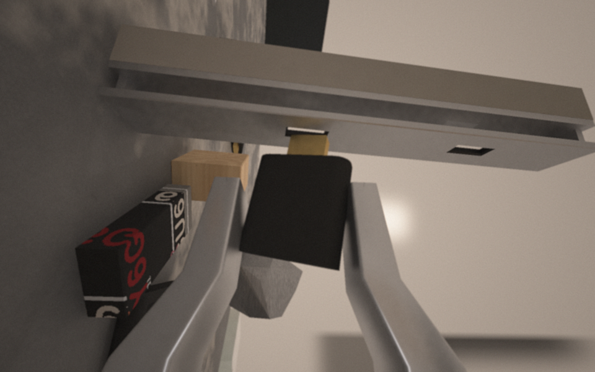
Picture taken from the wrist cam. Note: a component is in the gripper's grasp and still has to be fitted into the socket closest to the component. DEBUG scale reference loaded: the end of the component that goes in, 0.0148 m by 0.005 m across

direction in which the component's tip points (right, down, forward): [0.19, -0.93, 0.31]
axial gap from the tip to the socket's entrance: 2.6 mm
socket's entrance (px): (306, 134)
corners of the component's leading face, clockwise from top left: (291, 134), (326, 135), (328, 141), (295, 141)
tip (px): (310, 138)
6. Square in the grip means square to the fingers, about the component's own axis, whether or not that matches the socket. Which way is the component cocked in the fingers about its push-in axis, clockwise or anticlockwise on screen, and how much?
anticlockwise, 18.6°
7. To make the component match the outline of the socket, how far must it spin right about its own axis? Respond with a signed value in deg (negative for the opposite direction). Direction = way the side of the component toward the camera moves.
+24.7
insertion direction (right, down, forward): [0.04, -0.95, 0.31]
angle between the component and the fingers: 17.3°
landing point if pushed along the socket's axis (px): (310, 132)
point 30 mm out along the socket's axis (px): (303, 206)
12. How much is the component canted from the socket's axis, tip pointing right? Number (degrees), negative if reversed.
+8.2
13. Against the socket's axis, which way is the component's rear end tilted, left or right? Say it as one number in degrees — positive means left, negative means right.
+8.2
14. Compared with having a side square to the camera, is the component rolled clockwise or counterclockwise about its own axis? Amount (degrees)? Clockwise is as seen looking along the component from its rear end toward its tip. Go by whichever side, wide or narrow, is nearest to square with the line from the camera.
counterclockwise, 20.1°
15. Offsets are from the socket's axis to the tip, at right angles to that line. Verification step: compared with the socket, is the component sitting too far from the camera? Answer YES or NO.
NO
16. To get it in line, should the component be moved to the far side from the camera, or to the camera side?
To the far side from the camera, 1.4 mm.
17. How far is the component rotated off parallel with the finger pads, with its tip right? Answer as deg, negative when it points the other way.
+8.7
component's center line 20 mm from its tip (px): (301, 185)
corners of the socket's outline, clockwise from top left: (288, 128), (326, 132), (323, 139), (286, 135)
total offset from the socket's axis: 2.1 mm
